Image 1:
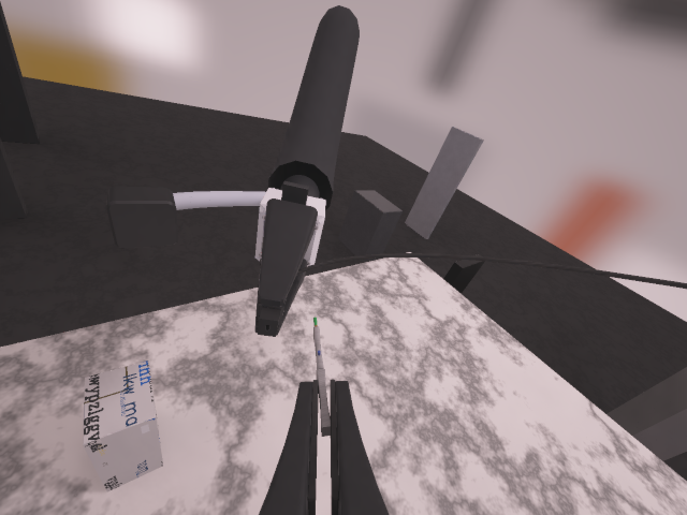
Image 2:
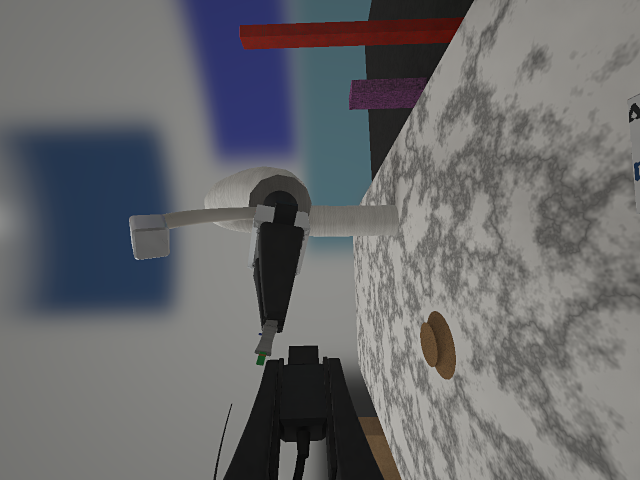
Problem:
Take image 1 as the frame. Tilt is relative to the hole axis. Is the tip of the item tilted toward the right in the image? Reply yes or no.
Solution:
no
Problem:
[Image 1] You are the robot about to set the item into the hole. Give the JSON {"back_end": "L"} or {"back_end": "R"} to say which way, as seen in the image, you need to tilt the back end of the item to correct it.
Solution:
{"back_end": "L"}
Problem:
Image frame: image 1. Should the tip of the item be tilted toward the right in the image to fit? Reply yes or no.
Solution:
yes
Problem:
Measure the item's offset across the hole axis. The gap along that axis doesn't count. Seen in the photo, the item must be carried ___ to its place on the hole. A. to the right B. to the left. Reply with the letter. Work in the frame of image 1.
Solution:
B
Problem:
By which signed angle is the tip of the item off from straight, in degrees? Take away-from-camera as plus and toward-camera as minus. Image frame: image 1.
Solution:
-4.4°
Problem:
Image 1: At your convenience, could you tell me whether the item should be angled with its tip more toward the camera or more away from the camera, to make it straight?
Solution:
Away
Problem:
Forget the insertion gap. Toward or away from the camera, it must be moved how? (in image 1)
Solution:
Away from the camera
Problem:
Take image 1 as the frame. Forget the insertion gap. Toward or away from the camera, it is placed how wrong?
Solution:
Too much toward the camera
